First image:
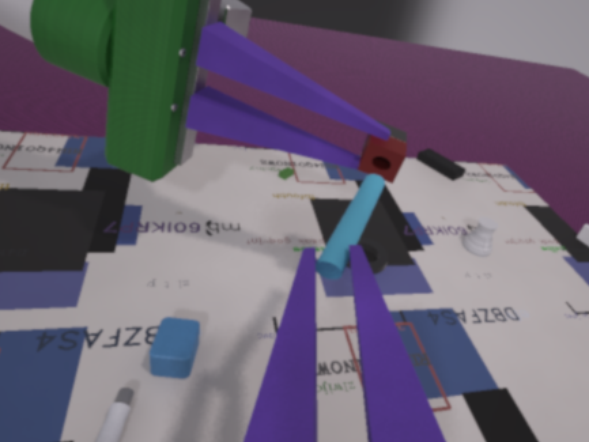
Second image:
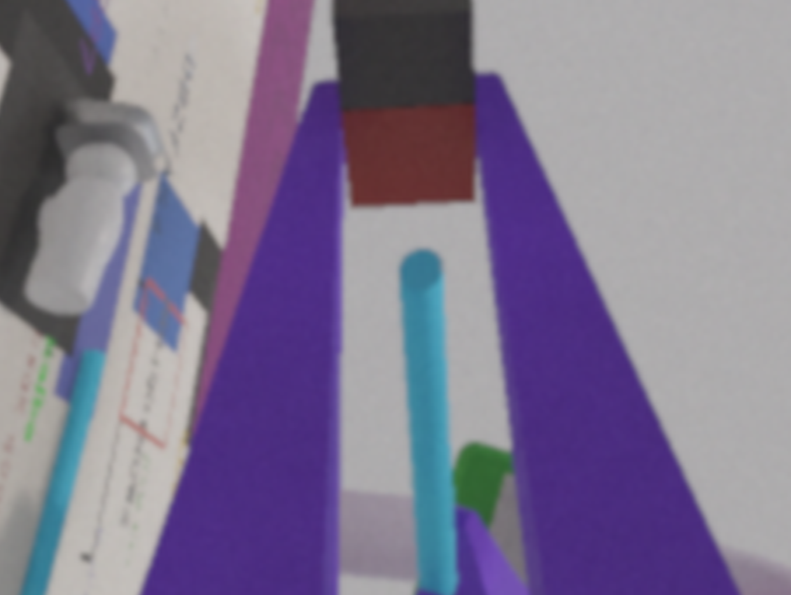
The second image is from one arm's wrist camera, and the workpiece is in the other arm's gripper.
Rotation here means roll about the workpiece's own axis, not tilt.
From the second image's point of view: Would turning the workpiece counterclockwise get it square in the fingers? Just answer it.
No
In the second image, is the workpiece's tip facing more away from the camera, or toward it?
Toward
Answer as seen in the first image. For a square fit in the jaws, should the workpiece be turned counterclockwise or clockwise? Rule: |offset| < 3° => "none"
Counterclockwise
